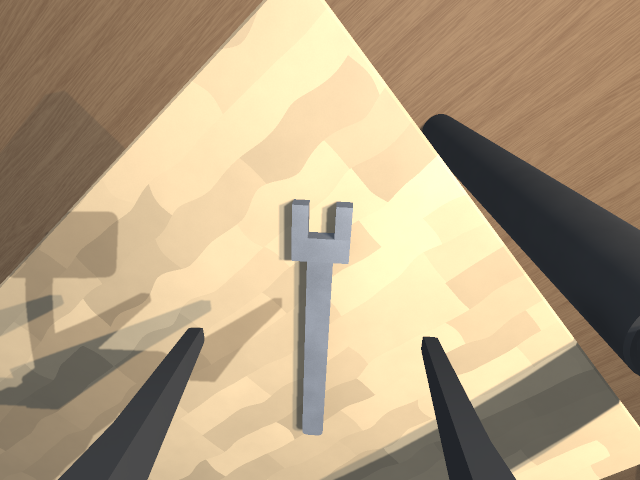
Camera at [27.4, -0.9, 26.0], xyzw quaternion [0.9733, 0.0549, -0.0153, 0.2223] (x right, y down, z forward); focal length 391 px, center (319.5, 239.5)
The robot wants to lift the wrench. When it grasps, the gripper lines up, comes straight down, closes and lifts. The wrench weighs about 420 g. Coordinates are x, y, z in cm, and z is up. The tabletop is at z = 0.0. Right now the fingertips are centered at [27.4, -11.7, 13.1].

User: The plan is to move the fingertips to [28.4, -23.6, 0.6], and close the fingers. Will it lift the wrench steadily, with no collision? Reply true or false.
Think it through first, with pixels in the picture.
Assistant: Open fingertips: [267, 351] and [375, 356]
Their height above the table: 0.6 cm
Way in: clear.
The fingers overlap it by 0.5 cm from their tips.
Width at the pads: 1.8 cm
Once gripped, the pads press on it head-on.
Weight: about 420 g
Center of mass: [317, 323], 3.0 cm horizontally from the middle of where it's gripped
The pads can hold that.
Answer: true

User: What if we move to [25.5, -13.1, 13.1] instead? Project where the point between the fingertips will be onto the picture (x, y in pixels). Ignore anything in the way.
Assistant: [265, 358]

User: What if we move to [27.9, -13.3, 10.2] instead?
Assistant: [322, 327]

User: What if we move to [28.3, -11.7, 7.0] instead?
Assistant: [336, 268]

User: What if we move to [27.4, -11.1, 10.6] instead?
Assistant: [316, 292]
